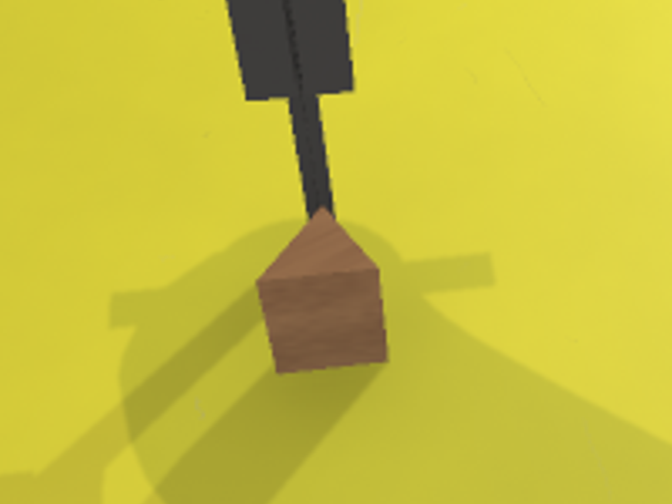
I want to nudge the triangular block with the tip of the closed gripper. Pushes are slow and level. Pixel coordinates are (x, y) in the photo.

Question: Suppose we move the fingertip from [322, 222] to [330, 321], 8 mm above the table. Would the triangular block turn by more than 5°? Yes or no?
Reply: Yes
